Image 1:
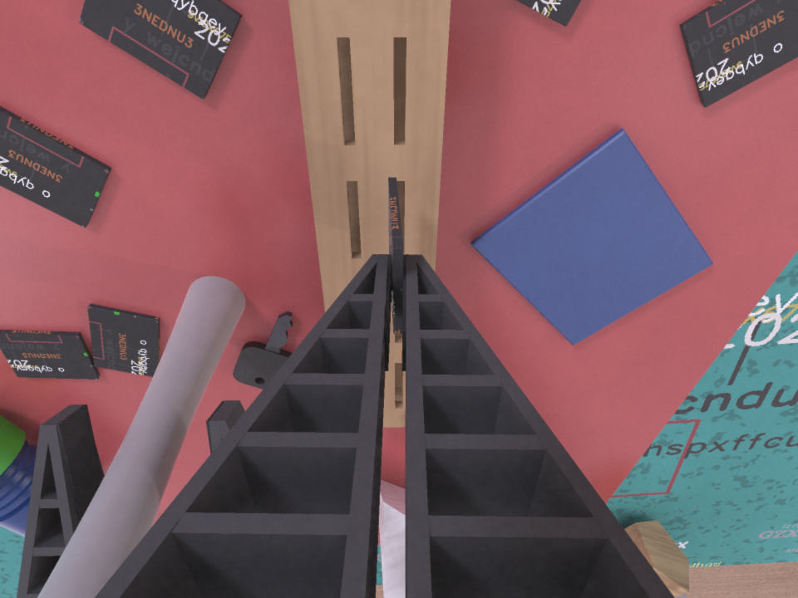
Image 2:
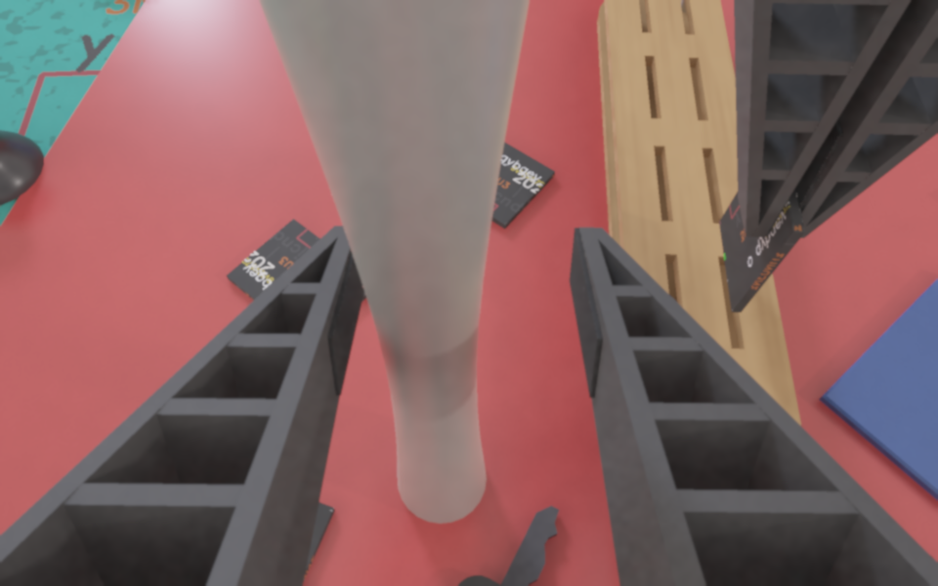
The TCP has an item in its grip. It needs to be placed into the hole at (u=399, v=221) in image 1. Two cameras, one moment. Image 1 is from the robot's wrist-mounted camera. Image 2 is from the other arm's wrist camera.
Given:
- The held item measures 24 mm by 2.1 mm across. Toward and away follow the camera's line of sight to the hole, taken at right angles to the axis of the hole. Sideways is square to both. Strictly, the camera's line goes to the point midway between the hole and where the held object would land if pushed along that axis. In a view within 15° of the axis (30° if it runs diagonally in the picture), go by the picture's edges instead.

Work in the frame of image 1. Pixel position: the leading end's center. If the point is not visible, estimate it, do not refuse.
x=392, y=218

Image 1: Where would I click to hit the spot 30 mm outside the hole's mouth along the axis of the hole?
x=401, y=284

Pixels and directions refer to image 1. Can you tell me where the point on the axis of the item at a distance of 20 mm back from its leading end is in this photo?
x=395, y=262

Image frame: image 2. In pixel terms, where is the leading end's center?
x=729, y=266

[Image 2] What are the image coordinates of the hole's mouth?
x=730, y=301

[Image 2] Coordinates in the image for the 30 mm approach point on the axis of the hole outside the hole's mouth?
x=779, y=225

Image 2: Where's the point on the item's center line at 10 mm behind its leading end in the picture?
x=745, y=242

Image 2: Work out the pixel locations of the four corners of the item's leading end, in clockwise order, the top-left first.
x=718, y=222, x=727, y=223, x=740, y=313, x=731, y=312

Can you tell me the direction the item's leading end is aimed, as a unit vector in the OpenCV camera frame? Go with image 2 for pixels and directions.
[-0.04, 0.48, 0.87]

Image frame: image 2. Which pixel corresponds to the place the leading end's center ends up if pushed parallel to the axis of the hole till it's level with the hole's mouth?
x=719, y=282

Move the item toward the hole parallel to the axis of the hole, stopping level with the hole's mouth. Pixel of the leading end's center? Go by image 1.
x=392, y=206

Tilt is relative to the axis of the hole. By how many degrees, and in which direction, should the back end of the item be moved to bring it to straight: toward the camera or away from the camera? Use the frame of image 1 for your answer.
2°, toward the camera

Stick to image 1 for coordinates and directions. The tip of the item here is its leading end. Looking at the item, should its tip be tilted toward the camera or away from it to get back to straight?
away

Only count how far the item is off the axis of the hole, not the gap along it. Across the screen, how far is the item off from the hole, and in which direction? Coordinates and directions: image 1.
2 mm to the left

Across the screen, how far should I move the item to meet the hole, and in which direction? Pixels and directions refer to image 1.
2 mm to the right

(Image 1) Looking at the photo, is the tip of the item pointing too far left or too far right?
It's pointing too far left.

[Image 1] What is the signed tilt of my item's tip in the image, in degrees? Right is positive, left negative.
-2°

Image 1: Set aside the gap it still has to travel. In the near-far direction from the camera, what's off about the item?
It's too near the camera.

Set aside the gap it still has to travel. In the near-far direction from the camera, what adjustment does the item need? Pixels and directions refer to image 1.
Move it farther from the camera.

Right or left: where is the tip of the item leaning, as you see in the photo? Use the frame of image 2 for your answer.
left

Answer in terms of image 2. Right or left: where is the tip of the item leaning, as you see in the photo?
left
